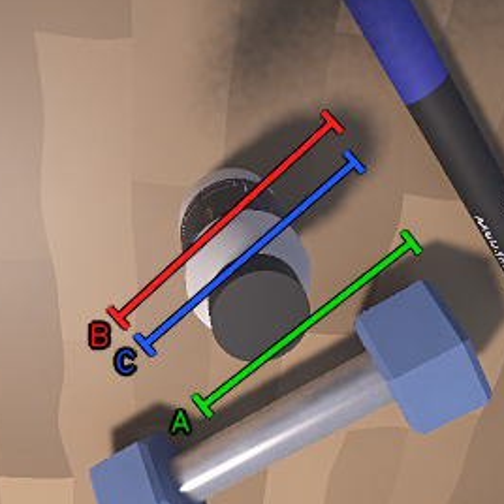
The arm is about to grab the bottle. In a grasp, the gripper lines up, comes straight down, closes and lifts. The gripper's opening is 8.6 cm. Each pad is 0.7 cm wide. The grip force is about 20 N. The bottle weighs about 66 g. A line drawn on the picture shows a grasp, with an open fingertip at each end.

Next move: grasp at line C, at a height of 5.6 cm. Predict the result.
It's held firmly, and lifts cleanly.
